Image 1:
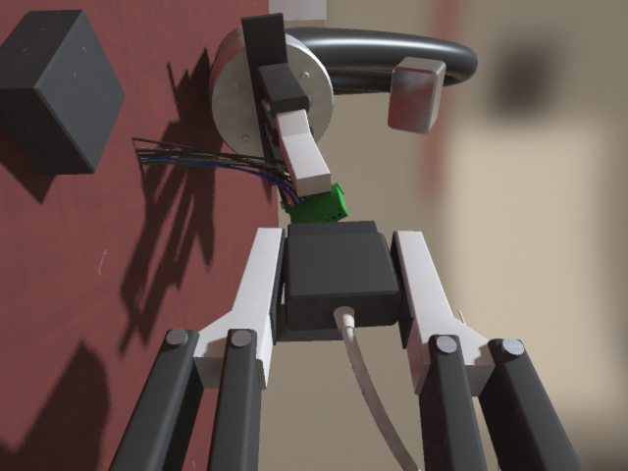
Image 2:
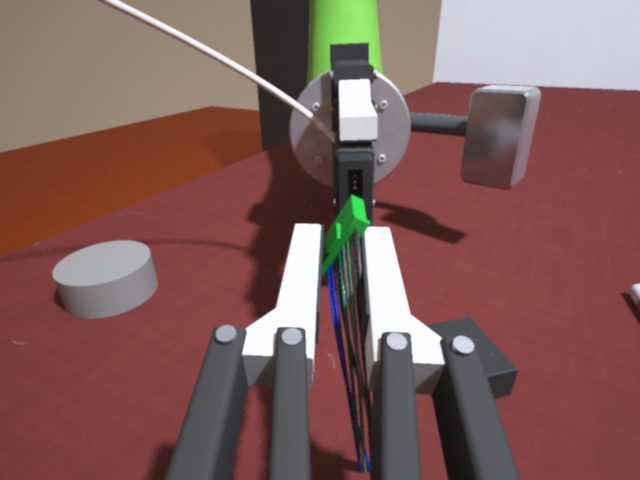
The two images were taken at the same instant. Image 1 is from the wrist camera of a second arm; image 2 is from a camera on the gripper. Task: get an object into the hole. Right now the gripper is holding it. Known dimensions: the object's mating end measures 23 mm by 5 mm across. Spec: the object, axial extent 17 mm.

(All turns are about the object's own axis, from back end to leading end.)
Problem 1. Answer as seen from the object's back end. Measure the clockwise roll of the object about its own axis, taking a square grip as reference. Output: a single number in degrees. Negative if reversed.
26
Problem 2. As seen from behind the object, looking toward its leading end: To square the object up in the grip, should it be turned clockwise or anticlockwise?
Anticlockwise
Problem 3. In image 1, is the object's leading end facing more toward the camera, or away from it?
Toward
